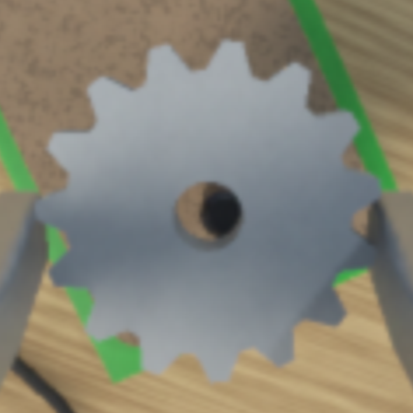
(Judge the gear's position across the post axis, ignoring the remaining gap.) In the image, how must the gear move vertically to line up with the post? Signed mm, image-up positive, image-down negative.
-2.8 mm
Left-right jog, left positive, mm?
-2.7 mm
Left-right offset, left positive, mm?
2.7 mm
